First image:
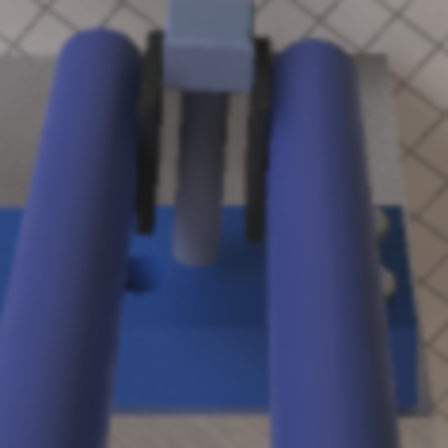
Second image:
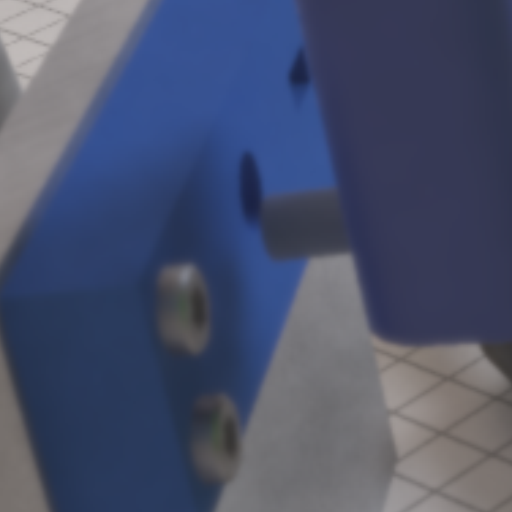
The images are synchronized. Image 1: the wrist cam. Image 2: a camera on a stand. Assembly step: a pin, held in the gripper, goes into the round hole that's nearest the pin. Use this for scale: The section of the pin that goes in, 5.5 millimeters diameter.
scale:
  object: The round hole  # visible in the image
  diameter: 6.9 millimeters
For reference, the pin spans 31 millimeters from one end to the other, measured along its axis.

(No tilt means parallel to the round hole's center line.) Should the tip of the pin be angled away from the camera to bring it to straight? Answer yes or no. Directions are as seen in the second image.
no
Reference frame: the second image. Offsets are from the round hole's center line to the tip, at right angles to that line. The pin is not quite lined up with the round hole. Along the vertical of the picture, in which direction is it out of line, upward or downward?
Downward
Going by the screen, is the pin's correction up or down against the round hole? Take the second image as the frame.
The correction is up on the screen.
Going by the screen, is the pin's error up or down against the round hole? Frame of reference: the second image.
The error is down on the screen.
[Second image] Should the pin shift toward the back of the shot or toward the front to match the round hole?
Toward the back
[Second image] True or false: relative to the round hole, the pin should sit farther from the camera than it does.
True
